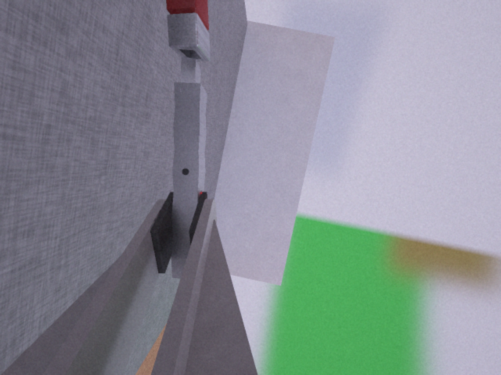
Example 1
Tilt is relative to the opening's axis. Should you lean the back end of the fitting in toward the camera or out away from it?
away
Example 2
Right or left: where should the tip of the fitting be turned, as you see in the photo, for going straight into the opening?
left
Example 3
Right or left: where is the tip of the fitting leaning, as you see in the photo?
right
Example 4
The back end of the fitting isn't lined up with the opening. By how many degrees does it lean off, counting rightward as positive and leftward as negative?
-4°
